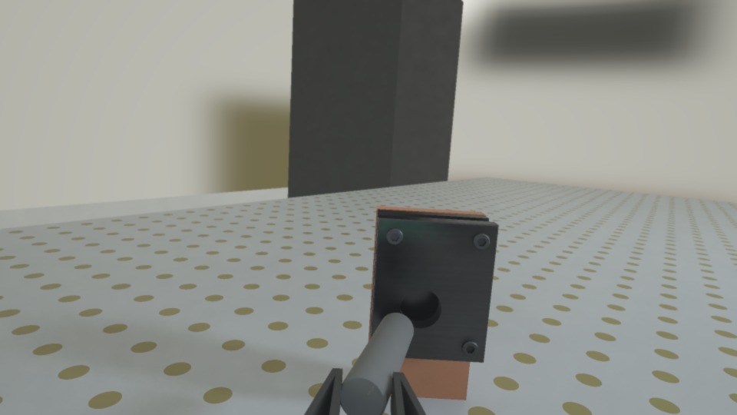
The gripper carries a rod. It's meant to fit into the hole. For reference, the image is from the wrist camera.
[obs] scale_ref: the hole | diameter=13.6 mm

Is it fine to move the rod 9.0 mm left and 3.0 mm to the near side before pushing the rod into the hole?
No. That move goes the wrong way. Tilt the rod's tail end 12° right and 8° to the far side, pivoting on its leading end. Shift the rod 9.0 mm right and 3.0 mm to the near side. Then slide it straight in.
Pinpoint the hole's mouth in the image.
(420, 309)
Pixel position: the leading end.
(397, 328)
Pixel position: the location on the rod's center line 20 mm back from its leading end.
(384, 354)
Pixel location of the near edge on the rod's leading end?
(394, 314)
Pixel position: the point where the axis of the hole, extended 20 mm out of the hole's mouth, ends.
(429, 337)
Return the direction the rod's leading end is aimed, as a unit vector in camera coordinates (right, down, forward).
[0.24, -0.07, 0.97]
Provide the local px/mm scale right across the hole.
3.0
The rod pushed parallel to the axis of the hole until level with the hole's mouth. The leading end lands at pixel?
(396, 322)
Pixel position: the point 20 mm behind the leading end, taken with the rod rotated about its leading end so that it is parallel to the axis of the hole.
(401, 361)
